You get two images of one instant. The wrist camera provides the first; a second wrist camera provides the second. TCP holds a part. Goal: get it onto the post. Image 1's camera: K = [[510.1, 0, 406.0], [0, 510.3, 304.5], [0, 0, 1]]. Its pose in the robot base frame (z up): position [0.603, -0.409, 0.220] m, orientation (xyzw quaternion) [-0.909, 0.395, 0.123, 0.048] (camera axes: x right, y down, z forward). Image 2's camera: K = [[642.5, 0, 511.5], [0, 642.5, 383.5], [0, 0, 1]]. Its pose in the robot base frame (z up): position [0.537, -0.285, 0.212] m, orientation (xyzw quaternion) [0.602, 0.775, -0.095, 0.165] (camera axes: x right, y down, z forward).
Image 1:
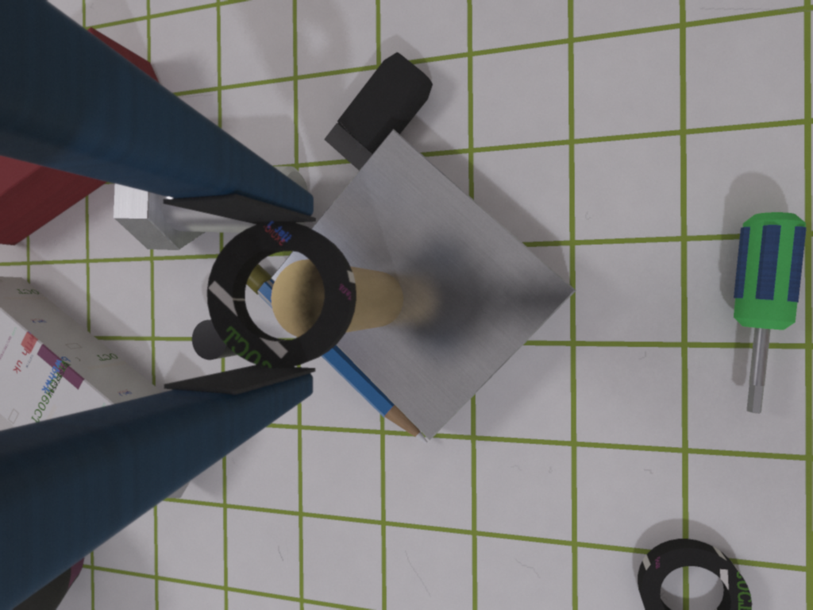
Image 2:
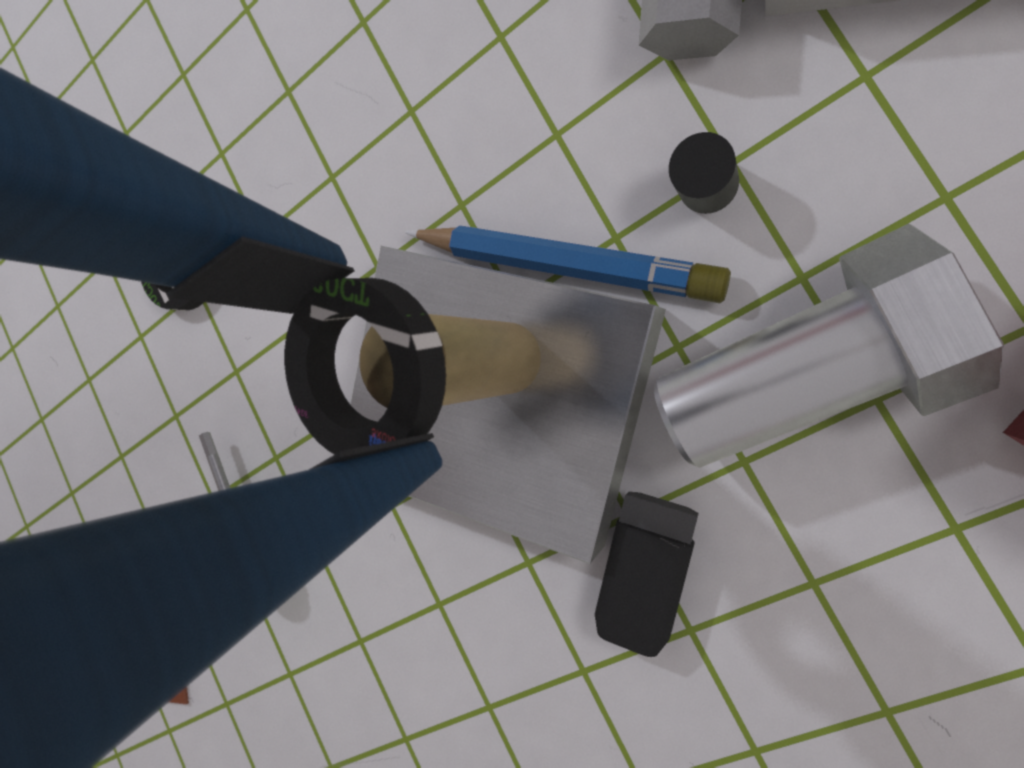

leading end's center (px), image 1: (288,295)
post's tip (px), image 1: (306,299)
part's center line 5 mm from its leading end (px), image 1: (282,294)
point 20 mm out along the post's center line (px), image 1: (271,298)
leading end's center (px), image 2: (375,366)
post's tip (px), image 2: (401,361)
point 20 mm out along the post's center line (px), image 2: (348,363)
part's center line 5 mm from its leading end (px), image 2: (359,370)
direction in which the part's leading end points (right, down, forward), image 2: [0.51, -0.15, 0.85]
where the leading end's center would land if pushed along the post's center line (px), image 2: (403,365)
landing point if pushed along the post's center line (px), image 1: (306,295)

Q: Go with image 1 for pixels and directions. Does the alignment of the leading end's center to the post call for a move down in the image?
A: yes

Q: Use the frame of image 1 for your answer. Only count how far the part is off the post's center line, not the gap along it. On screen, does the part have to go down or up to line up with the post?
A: Down

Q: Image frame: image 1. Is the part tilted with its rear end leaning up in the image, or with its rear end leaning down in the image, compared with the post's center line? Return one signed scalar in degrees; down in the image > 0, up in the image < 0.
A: -1

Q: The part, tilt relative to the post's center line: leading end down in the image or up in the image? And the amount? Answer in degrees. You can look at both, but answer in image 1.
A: down, 1°

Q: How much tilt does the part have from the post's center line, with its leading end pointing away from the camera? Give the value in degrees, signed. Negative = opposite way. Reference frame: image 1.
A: 11

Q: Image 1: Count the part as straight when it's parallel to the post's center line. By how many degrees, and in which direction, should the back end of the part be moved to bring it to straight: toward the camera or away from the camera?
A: 11°, away from the camera

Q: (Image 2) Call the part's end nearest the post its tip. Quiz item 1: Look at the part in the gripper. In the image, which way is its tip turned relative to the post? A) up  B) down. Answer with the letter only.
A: A

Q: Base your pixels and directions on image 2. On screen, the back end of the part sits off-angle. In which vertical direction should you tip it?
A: Up

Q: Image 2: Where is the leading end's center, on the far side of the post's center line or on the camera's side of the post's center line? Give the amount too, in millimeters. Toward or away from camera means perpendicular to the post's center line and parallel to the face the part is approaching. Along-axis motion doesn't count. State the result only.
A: camera's side, 0.4 mm
